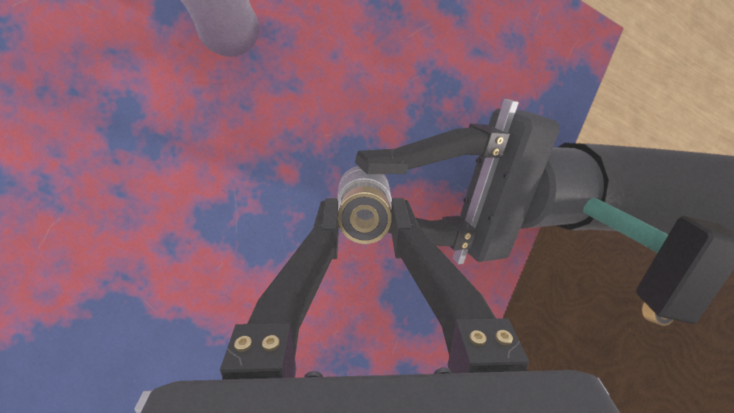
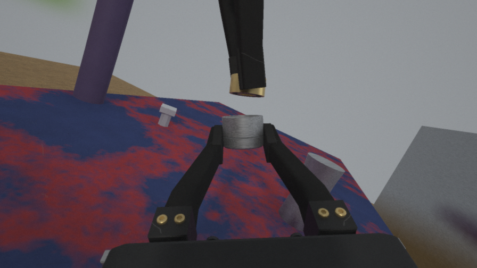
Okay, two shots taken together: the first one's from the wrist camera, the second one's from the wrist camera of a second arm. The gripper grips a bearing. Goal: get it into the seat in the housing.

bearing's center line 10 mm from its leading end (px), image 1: [364, 216]
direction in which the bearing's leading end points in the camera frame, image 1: [0.02, -0.29, 0.96]
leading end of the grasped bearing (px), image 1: [365, 210]
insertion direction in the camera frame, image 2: [0.03, 0.99, 0.13]
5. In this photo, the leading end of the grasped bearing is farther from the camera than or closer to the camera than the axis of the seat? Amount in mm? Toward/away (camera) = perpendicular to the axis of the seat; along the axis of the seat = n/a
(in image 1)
closer, 4 mm
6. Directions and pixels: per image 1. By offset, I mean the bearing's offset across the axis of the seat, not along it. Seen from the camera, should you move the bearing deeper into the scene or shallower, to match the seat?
Deeper
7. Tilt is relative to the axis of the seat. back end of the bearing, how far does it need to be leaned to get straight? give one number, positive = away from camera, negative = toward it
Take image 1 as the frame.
+9°
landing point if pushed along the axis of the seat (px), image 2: [247, 115]
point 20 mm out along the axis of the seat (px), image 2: [241, 90]
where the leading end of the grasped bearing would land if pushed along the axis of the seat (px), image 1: [364, 198]
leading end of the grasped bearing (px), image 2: [246, 94]
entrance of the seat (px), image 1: [364, 204]
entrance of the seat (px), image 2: [242, 116]
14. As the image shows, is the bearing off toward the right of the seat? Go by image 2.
Yes
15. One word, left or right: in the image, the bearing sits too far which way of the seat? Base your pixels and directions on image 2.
right
